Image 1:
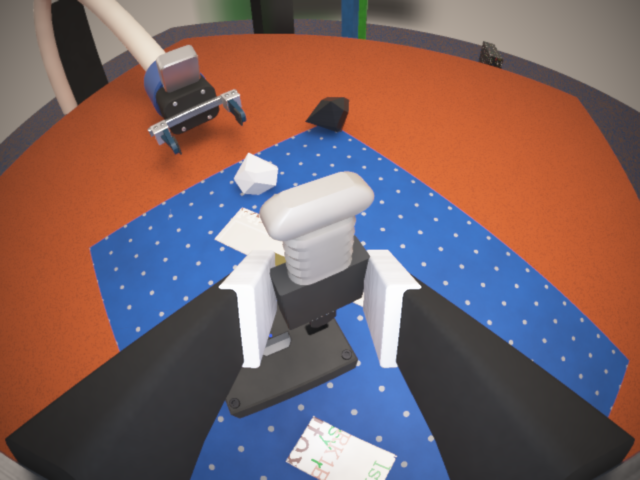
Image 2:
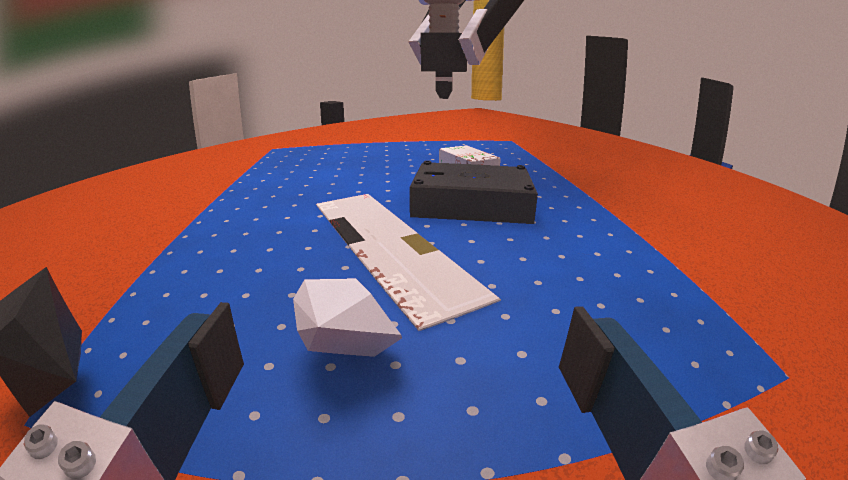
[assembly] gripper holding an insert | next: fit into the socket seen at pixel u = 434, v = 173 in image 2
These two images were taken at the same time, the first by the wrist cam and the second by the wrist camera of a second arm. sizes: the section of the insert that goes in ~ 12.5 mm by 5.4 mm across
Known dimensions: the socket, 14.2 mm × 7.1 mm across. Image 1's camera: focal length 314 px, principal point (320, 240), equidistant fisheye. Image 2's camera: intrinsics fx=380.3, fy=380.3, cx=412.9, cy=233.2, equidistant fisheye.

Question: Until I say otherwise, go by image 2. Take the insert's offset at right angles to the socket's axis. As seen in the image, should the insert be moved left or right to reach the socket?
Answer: Left
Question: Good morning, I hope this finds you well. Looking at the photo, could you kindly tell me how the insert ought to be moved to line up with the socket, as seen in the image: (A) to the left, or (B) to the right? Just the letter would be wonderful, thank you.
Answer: A
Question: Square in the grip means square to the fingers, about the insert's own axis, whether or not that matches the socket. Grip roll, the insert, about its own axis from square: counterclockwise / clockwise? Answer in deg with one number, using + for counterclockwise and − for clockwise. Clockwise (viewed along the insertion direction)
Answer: 26.1
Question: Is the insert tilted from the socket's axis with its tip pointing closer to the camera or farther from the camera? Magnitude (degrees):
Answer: 0.0 degrees
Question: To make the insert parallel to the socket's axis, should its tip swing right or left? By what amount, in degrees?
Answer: 0.0 degrees
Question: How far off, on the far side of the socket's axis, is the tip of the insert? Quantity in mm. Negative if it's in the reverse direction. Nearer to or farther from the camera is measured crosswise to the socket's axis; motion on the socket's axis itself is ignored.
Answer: 19.3
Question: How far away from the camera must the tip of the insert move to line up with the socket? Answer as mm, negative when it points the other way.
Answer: -19.3
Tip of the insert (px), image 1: (321, 322)
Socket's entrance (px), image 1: (316, 326)
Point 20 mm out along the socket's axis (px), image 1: (315, 313)
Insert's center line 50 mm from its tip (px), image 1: (319, 263)
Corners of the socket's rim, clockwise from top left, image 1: (304, 326), (324, 317), (329, 326), (309, 335)
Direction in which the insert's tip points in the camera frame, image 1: [0.02, 0.62, 0.79]
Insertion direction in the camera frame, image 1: [0.02, 0.62, 0.79]
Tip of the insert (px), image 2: (443, 98)
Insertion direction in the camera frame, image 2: [0.01, 0.90, 0.43]
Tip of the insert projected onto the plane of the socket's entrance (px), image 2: (443, 166)
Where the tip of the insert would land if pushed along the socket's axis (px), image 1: (323, 355)
